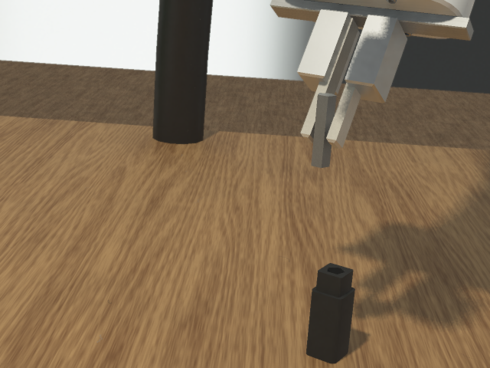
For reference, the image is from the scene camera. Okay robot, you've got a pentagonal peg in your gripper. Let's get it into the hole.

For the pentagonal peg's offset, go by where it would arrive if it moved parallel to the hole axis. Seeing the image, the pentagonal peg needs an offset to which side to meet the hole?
The right
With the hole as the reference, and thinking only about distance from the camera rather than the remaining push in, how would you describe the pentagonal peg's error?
Closer to the camera than the target
